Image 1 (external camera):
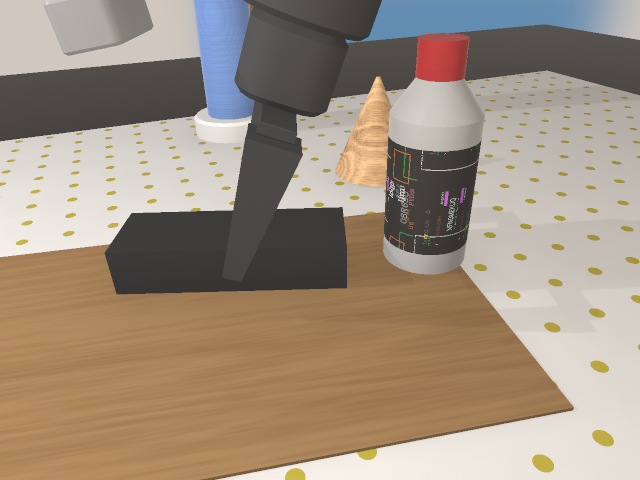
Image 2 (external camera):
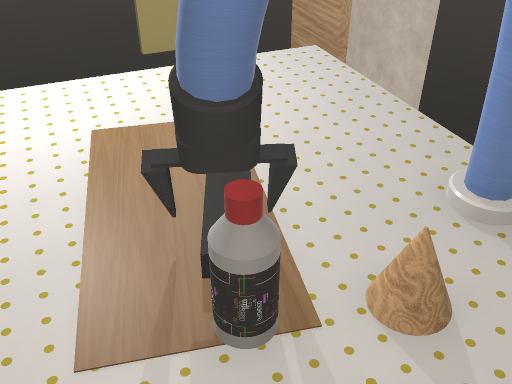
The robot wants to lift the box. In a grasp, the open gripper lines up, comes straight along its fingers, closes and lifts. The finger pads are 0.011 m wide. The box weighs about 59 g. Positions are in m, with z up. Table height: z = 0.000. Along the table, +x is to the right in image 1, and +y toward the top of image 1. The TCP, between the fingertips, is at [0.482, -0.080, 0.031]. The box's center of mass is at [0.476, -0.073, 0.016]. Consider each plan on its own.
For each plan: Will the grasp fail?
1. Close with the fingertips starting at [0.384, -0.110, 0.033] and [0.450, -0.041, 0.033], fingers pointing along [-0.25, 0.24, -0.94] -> Yes.
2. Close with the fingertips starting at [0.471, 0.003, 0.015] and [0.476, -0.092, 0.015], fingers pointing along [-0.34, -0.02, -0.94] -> Yes.
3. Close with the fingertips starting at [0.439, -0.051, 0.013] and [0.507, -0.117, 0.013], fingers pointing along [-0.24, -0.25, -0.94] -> Yes.
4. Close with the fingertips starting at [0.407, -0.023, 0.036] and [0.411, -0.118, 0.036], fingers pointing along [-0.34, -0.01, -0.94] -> Yes.
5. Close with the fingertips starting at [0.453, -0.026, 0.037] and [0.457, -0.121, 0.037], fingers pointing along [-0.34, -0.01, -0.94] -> Yes.
